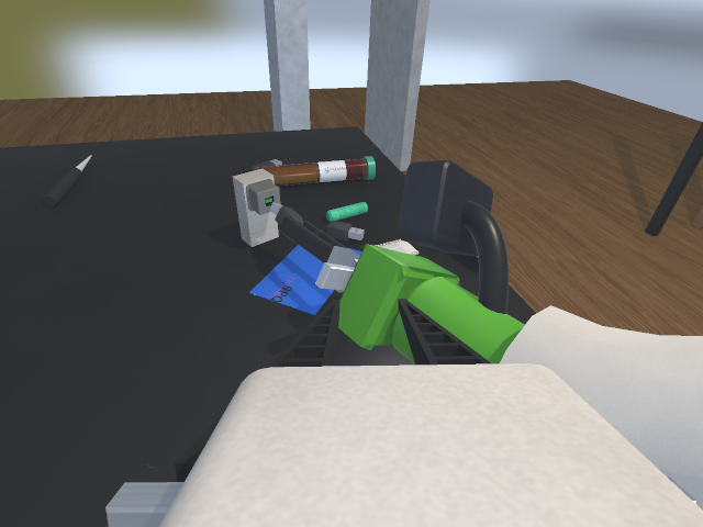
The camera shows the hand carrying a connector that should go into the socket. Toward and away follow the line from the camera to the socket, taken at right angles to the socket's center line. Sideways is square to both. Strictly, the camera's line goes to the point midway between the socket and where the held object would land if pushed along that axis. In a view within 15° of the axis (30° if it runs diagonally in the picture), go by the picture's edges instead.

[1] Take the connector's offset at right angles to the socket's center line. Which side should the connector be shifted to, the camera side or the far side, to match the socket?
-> The camera side, 4 mm.
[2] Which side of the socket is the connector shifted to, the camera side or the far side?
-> The far side, 4 mm.
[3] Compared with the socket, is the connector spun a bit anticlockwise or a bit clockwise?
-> clockwise
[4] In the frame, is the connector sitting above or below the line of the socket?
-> Below
